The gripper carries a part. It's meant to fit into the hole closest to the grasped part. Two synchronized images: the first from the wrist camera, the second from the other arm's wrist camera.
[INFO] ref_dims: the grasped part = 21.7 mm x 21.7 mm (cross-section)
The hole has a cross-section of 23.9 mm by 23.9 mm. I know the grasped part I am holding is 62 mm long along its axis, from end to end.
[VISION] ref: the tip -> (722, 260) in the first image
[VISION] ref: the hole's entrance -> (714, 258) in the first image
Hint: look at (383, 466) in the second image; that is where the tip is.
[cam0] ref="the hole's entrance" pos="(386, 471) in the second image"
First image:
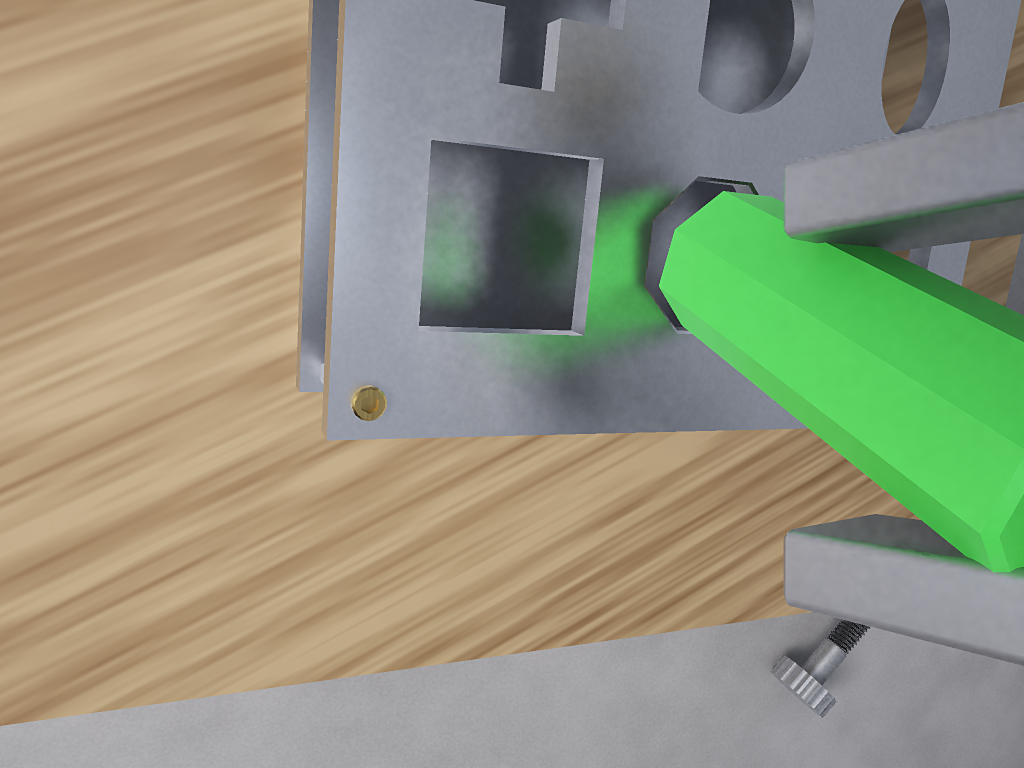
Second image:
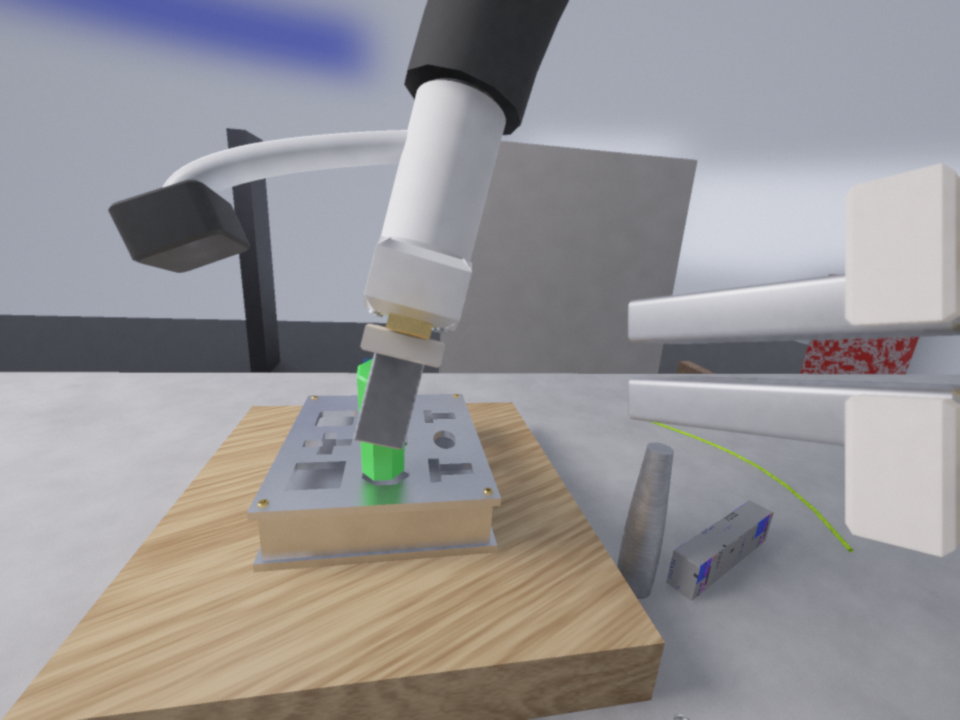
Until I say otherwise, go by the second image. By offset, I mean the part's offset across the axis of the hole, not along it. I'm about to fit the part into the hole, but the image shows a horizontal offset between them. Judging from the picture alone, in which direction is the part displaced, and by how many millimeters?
Left, 1.2 mm.
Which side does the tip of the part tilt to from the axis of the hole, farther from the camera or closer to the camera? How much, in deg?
15° farther
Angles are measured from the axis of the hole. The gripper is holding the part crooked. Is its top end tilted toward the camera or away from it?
toward
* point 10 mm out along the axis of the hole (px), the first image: (754, 264)
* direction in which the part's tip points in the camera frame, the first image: [-0.34, -0.48, 0.81]
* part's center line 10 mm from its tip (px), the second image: (383, 452)
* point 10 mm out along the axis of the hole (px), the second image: (386, 455)
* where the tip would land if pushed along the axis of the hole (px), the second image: (383, 472)
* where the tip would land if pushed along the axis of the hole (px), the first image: (708, 258)
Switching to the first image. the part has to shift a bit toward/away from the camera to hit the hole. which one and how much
away, 1.2 mm
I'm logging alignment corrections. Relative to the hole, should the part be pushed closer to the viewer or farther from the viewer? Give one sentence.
It should be pushed farther from the viewer.
